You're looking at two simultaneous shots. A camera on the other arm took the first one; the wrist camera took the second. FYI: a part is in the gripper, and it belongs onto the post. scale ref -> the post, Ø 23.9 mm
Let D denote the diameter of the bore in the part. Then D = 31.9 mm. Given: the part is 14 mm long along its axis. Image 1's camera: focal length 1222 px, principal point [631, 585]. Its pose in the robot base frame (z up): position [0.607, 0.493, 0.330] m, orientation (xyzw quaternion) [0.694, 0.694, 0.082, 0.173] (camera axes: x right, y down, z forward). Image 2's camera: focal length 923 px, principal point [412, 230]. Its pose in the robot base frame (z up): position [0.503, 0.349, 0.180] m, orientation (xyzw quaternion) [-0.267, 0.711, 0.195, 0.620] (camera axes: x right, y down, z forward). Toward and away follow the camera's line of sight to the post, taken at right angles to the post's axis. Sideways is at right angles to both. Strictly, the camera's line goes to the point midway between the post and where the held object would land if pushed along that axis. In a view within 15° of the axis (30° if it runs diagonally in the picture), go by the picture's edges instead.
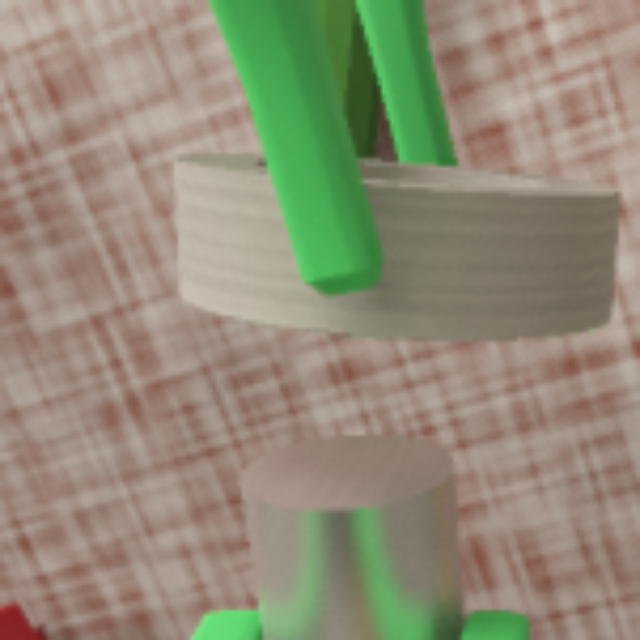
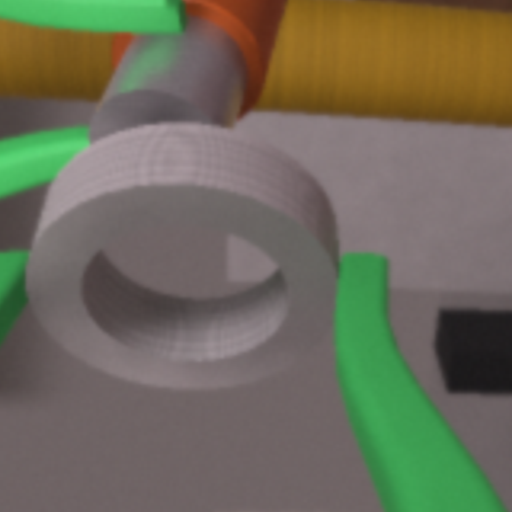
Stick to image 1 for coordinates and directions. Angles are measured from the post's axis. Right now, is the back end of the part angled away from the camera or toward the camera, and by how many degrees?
Away from the camera, 5 degrees
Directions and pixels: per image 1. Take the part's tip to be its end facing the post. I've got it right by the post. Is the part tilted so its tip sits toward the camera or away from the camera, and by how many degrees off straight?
Tip toward the camera, 5°
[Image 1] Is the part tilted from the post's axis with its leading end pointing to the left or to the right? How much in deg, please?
6° left
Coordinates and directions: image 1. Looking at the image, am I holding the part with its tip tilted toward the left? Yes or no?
Yes
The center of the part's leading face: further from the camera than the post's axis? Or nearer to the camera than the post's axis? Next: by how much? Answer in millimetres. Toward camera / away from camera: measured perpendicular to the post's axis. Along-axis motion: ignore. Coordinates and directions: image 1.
8 mm further
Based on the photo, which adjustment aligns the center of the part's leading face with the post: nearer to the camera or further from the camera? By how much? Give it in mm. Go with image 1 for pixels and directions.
8 mm nearer
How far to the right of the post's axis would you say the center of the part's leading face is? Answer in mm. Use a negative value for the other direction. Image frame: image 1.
8
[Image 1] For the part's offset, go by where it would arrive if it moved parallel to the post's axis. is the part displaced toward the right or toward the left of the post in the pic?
toward the right
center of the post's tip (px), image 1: [349, 469]
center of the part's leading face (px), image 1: [403, 302]
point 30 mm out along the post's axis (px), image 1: [319, 193]
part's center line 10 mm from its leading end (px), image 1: [404, 211]
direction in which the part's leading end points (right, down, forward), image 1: [-0.08, 0.93, 0.35]
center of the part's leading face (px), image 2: [194, 235]
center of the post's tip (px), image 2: [157, 147]
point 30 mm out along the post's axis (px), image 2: [112, 260]
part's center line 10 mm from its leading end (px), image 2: [189, 279]
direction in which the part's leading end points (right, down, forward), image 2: [-0.08, -0.70, 0.71]
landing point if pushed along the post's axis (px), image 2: [212, 176]
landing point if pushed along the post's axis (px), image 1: [414, 441]
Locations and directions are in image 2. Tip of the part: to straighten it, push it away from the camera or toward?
Away
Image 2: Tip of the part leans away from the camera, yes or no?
No
